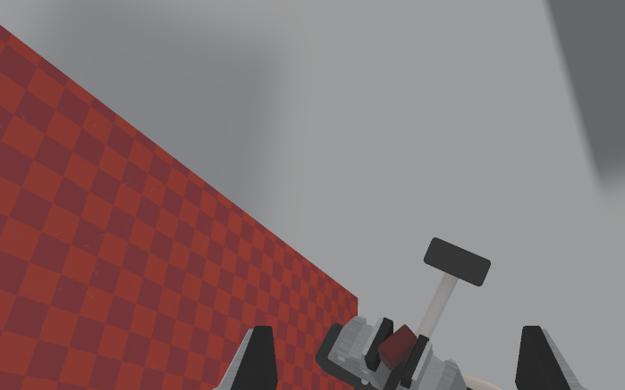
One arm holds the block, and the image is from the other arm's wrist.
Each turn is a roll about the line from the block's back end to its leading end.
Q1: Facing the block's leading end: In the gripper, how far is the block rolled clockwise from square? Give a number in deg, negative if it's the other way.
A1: 24.2

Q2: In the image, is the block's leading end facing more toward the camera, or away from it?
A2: toward

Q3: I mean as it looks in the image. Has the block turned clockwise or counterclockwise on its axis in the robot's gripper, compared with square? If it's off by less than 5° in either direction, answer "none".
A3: clockwise

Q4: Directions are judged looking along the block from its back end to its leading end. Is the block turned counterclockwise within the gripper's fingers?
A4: yes
